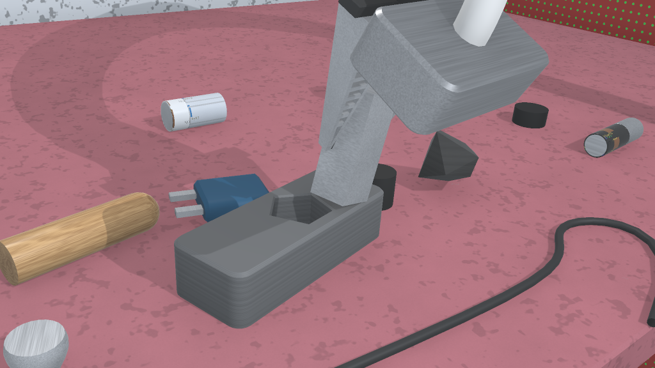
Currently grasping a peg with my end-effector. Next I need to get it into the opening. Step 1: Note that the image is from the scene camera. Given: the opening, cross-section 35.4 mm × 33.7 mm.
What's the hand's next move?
Tilt the peg's top 10 degrees left and 4 degrees closer to the camera, pivoting on its leading end. Twist it 8 degrees counterclockwise, as seen from its top. Shift the peg 21 mm left and 15 mm closer to the camera. Then push it straight in.

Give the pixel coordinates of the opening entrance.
(299, 207)

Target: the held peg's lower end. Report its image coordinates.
(337, 192)

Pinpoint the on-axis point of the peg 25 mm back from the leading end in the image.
(348, 153)

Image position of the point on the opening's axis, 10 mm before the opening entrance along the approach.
(300, 191)

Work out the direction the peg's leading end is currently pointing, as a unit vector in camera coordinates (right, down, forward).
[-0.24, 0.90, 0.38]

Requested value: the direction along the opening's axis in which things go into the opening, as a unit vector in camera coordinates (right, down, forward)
[-0.06, 0.90, 0.44]

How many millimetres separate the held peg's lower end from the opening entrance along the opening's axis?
3 mm

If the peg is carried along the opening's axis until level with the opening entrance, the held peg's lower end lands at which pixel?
(337, 197)
